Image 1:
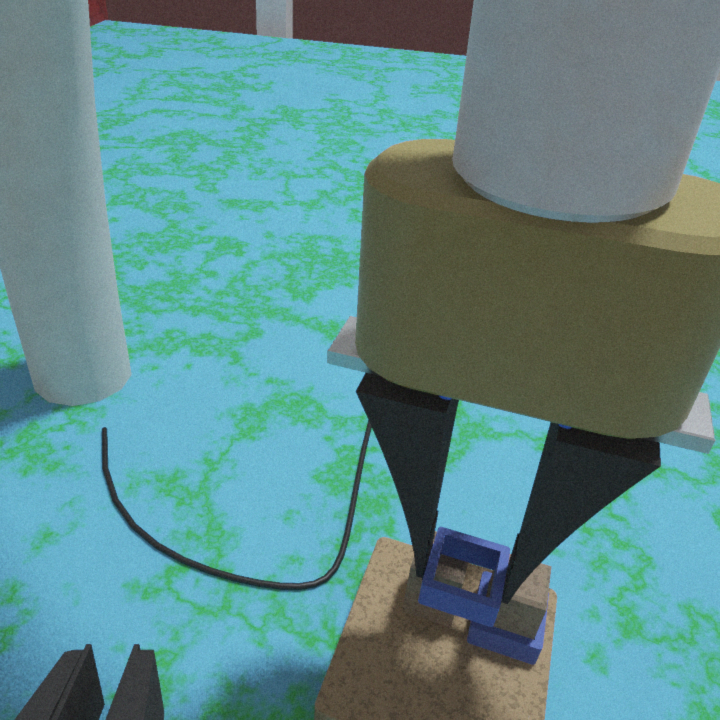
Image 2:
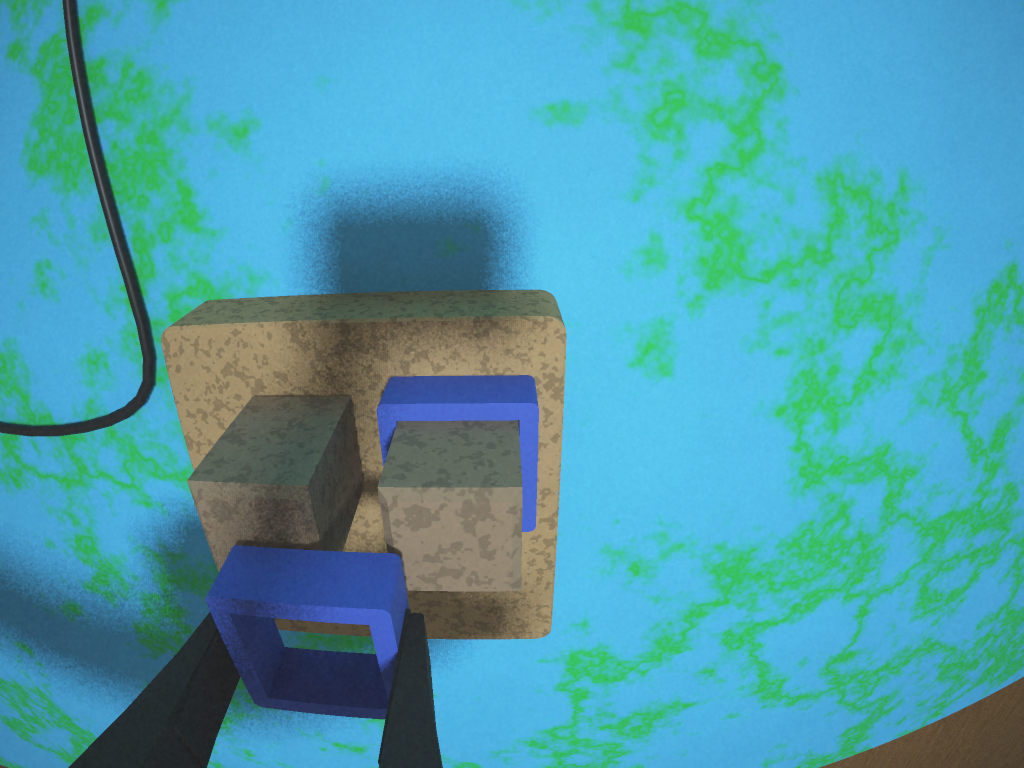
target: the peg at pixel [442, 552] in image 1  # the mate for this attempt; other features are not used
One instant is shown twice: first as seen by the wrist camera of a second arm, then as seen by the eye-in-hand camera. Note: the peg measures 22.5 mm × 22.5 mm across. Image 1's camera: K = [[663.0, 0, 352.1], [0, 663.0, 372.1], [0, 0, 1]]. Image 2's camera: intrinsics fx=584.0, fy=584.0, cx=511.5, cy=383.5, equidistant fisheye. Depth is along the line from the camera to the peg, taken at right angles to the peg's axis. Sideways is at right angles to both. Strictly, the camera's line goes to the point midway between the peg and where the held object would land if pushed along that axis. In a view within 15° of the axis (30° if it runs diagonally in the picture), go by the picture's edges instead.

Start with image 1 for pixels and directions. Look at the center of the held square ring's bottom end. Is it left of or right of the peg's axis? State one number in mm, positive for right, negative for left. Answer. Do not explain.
11

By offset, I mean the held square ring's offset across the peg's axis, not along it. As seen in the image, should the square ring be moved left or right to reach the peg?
Left

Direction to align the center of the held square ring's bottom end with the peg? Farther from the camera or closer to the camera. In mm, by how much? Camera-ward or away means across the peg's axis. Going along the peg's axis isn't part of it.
Farther, 14 mm

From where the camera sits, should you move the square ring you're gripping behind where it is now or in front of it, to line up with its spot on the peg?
Behind

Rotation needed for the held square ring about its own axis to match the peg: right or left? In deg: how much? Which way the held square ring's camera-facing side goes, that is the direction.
0.0°
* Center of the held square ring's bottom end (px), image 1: [462, 584]
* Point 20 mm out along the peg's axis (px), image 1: [449, 521]
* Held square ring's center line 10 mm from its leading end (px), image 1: [466, 569]
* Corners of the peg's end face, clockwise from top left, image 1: [426, 528], [469, 541], [460, 577], [415, 563]
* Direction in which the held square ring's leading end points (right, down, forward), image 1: [-0.06, 0.79, 0.61]
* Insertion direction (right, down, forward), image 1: [-0.06, 0.79, 0.61]
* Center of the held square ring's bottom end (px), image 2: [328, 611]
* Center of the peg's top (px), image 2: [256, 542]
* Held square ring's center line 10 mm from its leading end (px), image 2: [316, 653]
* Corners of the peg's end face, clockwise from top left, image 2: [193, 494], [297, 499], [319, 586], [223, 578]
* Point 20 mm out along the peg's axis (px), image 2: [215, 627]
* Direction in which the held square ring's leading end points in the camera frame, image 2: [-0.02, -0.42, 0.91]
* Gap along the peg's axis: 2 mm
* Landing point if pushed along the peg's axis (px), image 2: [330, 604]
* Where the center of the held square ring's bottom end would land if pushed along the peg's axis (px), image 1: [461, 587]

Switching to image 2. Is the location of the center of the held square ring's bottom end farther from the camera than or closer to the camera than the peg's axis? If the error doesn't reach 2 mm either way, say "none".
Farther

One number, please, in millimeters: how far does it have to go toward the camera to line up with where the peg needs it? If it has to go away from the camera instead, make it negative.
+7 mm

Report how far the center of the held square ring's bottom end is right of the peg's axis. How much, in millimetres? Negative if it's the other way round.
16

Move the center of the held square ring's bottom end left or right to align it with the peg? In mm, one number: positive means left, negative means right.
16
